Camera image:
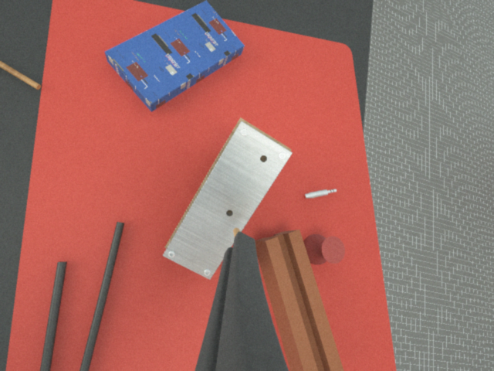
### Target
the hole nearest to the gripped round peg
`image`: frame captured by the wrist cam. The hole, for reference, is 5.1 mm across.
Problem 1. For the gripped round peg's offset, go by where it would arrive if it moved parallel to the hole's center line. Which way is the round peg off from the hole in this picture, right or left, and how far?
Right, 6 mm
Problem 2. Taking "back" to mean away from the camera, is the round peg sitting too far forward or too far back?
too far back
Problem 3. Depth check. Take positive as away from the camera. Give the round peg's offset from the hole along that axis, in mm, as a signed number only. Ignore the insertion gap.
+9
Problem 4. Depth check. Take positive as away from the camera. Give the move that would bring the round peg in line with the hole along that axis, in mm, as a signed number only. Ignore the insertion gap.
-9
